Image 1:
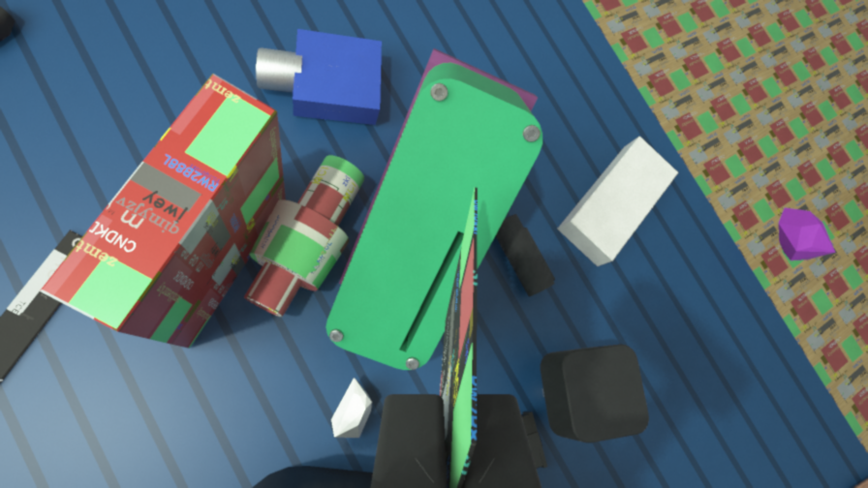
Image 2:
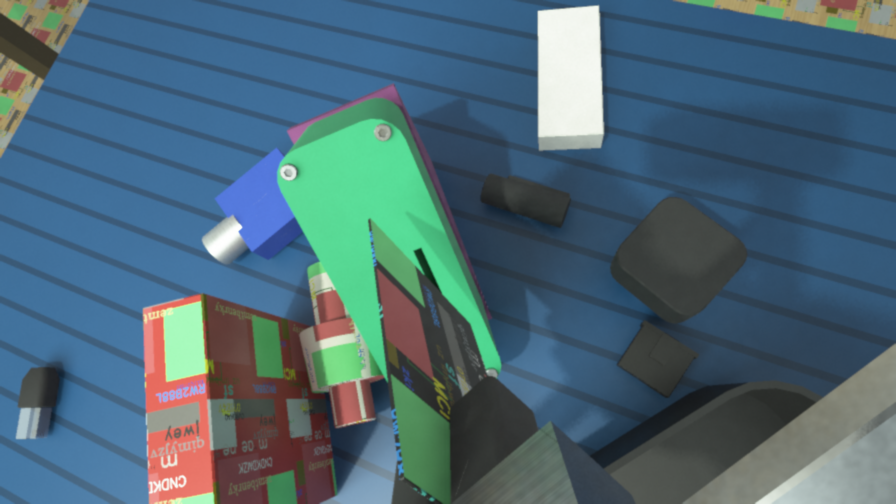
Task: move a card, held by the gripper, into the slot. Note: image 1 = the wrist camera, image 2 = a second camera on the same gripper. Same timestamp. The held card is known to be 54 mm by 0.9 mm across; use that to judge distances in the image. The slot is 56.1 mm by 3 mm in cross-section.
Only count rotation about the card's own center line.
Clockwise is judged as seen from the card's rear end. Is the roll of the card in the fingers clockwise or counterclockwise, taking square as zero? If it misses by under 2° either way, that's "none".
clockwise

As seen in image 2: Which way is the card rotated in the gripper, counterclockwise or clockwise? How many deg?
8° clockwise

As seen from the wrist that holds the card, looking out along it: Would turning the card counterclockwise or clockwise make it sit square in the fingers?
counterclockwise
